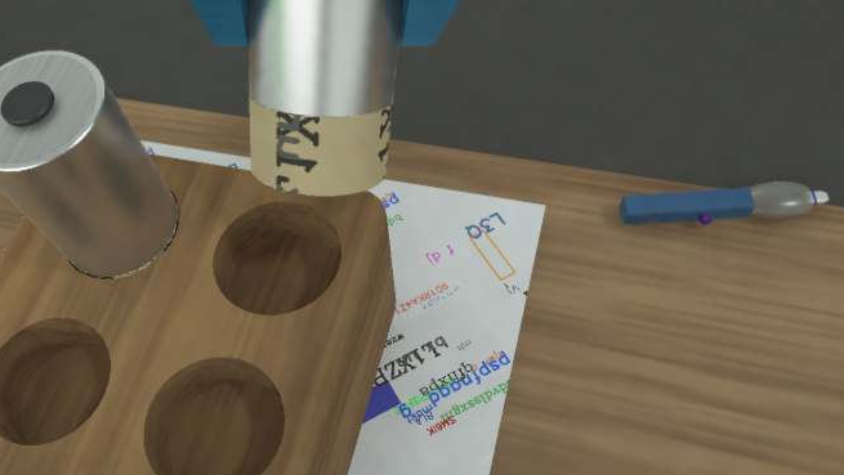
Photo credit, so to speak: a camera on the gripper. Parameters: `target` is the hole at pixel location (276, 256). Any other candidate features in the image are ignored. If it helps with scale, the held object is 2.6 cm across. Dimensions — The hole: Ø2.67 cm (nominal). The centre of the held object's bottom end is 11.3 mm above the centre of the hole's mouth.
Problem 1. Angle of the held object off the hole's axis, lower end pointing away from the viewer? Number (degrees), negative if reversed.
-28
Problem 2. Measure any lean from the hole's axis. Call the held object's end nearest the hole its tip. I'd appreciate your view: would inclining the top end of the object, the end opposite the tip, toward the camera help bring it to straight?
Yes
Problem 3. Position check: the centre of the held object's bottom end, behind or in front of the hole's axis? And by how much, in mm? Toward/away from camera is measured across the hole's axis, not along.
behind, 8.3 mm
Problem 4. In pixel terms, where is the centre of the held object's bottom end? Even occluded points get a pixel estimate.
[318, 170]
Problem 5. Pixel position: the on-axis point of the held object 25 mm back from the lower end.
[324, 31]
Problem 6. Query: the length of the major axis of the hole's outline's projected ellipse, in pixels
131 px
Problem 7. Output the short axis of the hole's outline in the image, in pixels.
110 px
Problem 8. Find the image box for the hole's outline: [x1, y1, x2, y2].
[212, 201, 341, 314]
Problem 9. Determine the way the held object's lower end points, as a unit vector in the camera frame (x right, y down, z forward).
[-0.04, 0.83, 0.56]
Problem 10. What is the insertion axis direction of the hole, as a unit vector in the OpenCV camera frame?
[0.15, 0.42, 0.90]
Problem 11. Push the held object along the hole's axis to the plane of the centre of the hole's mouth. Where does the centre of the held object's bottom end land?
[326, 204]
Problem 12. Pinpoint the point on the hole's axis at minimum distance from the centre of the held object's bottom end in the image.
[263, 225]
